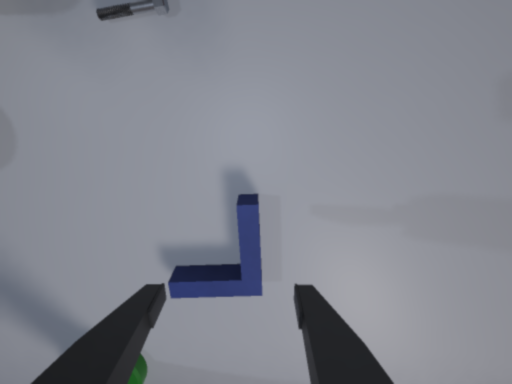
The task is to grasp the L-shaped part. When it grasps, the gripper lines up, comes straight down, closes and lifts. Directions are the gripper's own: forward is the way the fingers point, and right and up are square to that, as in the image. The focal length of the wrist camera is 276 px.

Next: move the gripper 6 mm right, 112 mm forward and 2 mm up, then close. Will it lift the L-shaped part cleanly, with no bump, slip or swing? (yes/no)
yes
